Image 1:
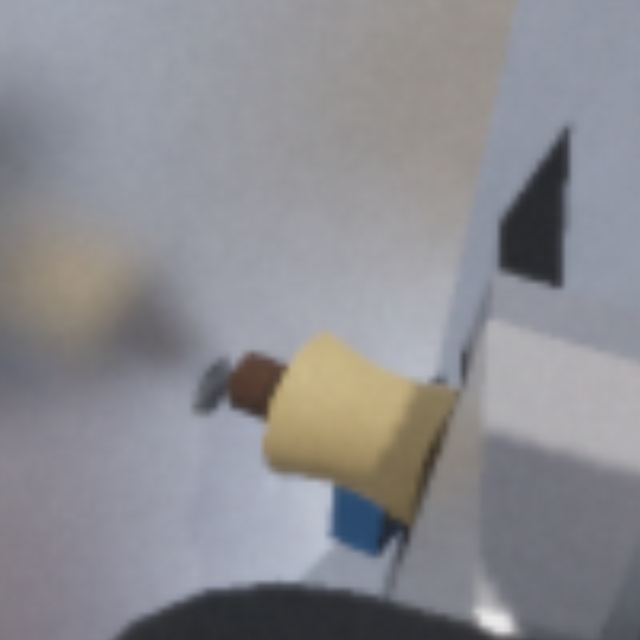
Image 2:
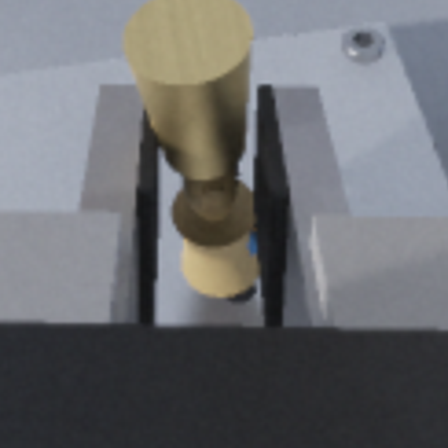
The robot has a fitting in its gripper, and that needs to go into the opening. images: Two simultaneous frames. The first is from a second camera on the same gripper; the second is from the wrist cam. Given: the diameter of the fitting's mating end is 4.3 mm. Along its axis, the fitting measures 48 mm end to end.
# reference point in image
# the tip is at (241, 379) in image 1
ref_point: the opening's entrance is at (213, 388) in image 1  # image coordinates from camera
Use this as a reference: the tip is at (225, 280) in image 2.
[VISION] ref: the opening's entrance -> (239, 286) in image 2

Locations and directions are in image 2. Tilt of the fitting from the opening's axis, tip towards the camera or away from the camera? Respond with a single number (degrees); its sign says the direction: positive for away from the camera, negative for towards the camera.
+0.9

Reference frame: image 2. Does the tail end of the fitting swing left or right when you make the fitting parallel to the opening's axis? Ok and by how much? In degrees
right, 3.6°

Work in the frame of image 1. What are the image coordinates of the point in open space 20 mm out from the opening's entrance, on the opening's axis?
(455, 502)

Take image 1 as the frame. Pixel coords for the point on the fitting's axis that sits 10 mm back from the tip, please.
(363, 427)

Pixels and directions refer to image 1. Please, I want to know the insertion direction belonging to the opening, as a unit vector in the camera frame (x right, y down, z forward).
[-0.88, -0.37, 0.31]

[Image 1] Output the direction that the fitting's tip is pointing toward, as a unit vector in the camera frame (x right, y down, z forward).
[-0.88, -0.32, 0.34]

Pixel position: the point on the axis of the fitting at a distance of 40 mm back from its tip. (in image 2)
(195, 88)

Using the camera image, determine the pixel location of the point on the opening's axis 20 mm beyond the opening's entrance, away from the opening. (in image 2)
(238, 200)

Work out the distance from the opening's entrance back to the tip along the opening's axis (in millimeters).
2.2 mm

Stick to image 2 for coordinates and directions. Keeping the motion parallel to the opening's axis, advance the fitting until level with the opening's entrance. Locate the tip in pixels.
(225, 288)

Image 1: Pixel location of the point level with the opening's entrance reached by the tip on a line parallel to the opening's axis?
(216, 367)
